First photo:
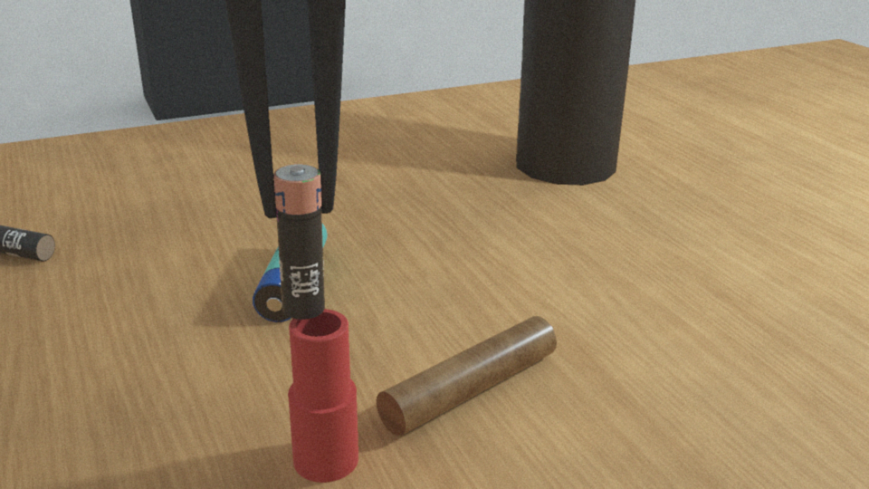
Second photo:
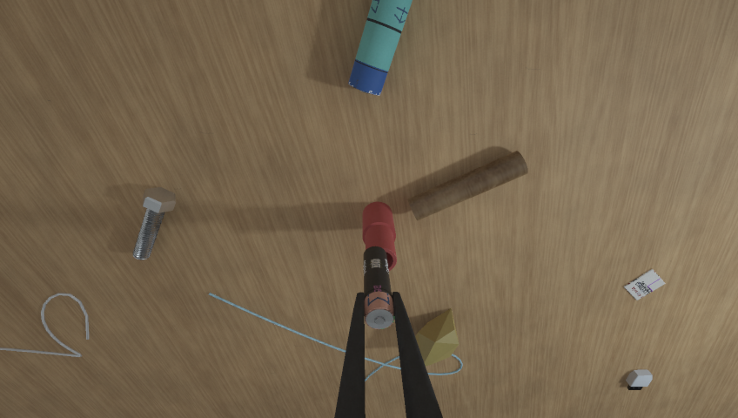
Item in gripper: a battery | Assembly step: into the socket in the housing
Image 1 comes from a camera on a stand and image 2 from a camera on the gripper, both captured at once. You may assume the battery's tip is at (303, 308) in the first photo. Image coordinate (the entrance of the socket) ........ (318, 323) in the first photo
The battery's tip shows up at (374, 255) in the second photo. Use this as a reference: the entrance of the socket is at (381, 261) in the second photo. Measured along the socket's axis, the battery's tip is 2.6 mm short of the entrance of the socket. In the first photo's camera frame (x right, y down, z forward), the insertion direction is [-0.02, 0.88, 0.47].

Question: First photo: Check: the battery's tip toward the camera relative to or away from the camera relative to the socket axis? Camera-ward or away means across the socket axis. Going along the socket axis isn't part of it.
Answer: Away
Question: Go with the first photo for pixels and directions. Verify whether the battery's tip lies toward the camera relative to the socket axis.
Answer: No
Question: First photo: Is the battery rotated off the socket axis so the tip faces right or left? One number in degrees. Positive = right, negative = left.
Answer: -1
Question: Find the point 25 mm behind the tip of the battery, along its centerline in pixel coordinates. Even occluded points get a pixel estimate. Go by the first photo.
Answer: (300, 243)
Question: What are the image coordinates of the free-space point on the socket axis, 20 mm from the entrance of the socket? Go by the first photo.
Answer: (315, 272)
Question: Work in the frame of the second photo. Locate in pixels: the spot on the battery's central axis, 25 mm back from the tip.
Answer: (376, 283)
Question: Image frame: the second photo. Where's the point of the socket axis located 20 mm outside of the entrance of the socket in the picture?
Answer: (383, 282)
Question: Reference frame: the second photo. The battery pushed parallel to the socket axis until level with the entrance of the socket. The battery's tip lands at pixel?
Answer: (374, 252)
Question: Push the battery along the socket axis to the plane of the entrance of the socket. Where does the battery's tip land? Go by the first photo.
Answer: (304, 315)
